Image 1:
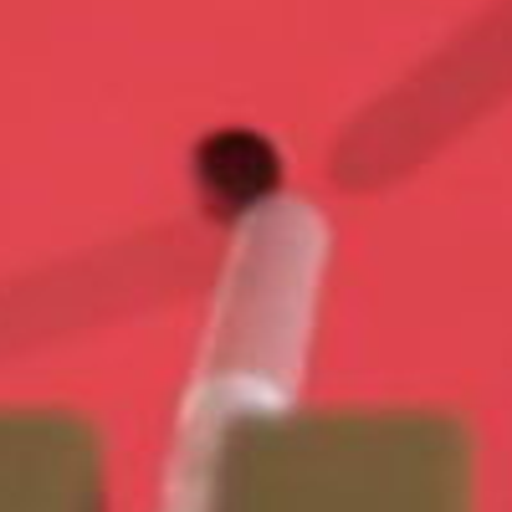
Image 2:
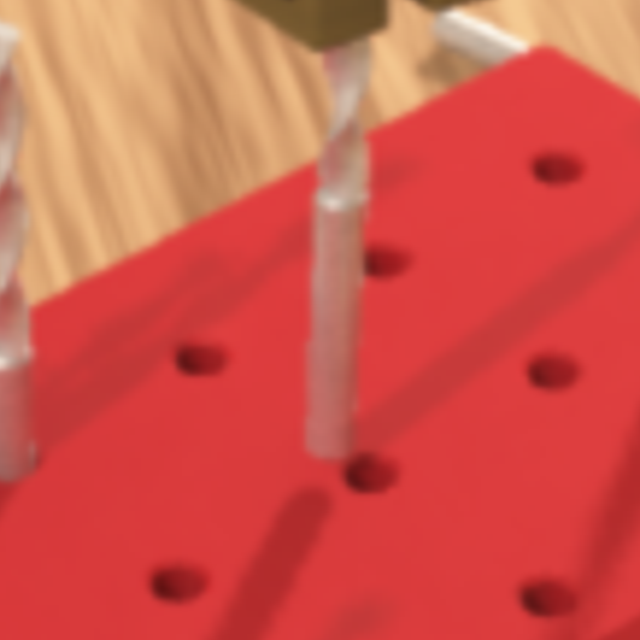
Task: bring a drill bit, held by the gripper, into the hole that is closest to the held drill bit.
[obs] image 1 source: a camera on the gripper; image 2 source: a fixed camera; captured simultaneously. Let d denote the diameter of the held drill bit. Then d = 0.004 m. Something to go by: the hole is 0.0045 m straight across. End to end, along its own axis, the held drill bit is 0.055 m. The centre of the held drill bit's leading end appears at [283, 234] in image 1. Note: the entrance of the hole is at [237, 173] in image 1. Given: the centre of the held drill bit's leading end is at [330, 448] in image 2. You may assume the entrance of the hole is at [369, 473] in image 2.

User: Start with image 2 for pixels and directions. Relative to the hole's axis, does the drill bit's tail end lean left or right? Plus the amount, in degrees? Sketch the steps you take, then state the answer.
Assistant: Leading end at [330, 448]
30 mm back along its center line: [343, 136]
If it were straight, that would be at [335, 140]
The difference has a component of 7.7 px right
At about 13.04 px/mm, that's 7.7 / 13.04 = 0.6 mm
Its tail end leans asin(0.6 / 30) = 1° that way, so its leading end points left
Final answer: right, 1 degree

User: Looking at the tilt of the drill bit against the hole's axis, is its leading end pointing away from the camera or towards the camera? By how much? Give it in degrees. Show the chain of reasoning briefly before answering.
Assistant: If it were straight, the drill bit would be seen about 52° from end-on
It's seen about 53° from end-on
Its tail end leans 53 - 52 = 1° away from the camera, so its leading end points towards the camera
Final answer: towards, 1 degree

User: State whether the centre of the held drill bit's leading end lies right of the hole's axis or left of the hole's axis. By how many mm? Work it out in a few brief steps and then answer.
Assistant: Leading end at [330, 448], hole at [369, 473]
Gap along the axis ≈ 1.8 mm
Pushed straight in, it lands at [329, 465]
Its miss has a component of 40.1 px left
Scale that way ≈ 12.48 px/mm
Offset = 40.1 / 12.48 = 3.2 mm
Final answer: left, 3.2 mm

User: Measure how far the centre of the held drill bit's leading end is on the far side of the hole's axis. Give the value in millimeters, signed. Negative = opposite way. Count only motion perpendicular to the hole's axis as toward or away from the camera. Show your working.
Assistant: Image 2: leading end at [330, 448], hole at [369, 473]
Image 1: leading end at [283, 234], hole at [237, 173]
Let g be the gap along the axis, d the offset away from image 2's camera, and s the offset to the right in image 2
s ≈ -3.2 mm
In image 2 it looks 1.9 mm out along the axis: 0.78 g + 0.62 d = 1.9
In image 1 it looks 2.2 mm out along the axis: 0.27 g + 0.91 d - 0.31 s = 2.2
Solving: g = 1.8 mm, d = 0.8 mm
Final answer: 0.8
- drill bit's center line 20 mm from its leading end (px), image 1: [246, 383]
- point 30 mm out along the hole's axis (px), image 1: [183, 394]
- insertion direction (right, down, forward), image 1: [-0.02, -0.23, 0.97]
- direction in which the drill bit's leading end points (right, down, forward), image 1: [0.00, -0.24, 0.97]
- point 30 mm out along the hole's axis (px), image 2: [377, 166]
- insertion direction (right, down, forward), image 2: [-0.01, 0.79, 0.61]
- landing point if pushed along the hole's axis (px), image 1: [285, 223]

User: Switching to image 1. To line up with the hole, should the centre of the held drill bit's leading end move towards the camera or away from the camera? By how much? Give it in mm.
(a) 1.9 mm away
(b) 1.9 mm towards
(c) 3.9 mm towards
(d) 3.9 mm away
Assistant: b

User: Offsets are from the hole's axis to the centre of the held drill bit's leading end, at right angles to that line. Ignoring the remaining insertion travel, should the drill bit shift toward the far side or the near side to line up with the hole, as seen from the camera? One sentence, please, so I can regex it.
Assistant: It should shift toward the near side.

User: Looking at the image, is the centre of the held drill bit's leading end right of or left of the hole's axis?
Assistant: right

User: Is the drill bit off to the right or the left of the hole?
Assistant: It's off to the right.
